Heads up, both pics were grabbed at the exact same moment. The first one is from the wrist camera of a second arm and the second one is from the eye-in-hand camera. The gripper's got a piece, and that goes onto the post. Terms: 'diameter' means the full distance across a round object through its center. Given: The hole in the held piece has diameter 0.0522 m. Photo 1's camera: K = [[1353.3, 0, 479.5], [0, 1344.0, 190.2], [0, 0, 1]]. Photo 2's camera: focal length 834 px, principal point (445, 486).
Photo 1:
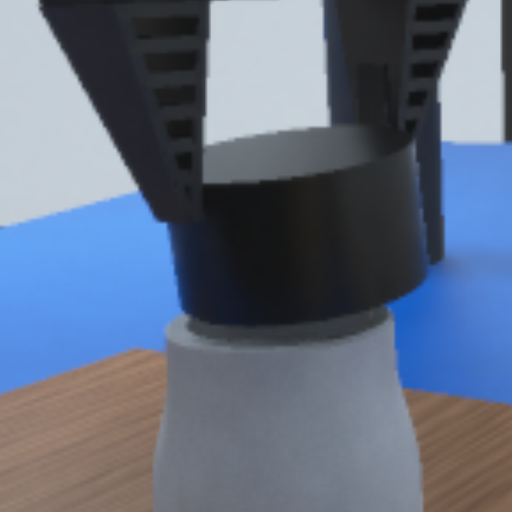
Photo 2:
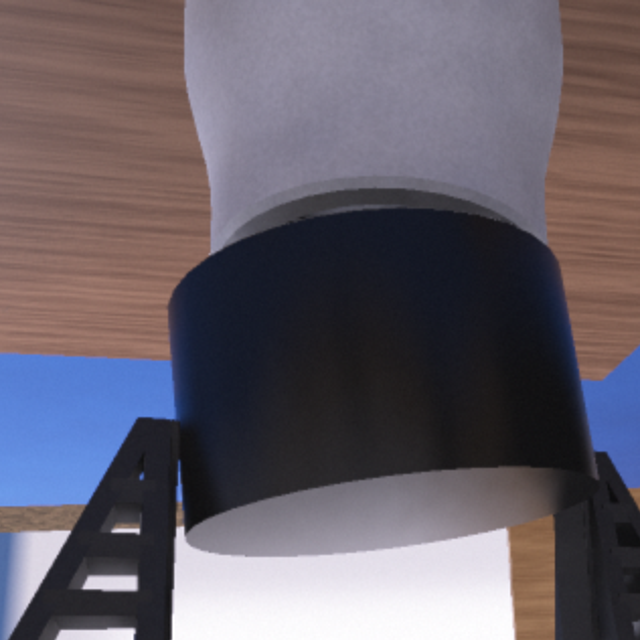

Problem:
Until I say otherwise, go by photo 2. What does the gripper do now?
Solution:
Swing the piece's tail end 6° left and 2° towards the camera, pivoting on its leading end. Move the piece 2.0 mm right and 5.8 mm away from the camera. Then slide it straight on.
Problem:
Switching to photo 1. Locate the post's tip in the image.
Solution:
(280, 318)
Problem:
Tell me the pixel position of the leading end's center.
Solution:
(305, 285)
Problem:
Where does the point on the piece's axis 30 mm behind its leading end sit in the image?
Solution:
(288, 156)
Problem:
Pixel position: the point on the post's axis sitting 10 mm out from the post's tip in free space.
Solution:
(278, 275)
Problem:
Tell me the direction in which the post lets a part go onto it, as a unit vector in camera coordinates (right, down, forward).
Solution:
[0.03, 0.99, 0.15]
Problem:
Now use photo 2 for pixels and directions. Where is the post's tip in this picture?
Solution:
(382, 283)
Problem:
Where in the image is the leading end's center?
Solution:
(369, 310)
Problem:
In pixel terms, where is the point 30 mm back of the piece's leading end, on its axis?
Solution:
(395, 512)
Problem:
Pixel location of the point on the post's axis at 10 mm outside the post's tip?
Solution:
(383, 343)
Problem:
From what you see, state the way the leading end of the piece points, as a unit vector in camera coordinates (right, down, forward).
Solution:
[-0.14, -0.97, 0.20]
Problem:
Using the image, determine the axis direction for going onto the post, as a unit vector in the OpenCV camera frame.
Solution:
[-0.04, -0.97, 0.25]
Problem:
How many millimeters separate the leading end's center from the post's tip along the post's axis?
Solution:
7.5 mm
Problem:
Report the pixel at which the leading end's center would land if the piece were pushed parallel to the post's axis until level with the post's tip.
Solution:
(368, 264)
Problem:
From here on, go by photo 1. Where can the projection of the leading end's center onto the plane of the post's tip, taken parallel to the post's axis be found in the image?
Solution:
(307, 317)
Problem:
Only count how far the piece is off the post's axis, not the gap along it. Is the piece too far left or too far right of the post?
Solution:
right
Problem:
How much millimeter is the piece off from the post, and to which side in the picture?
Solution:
6.0 mm to the right
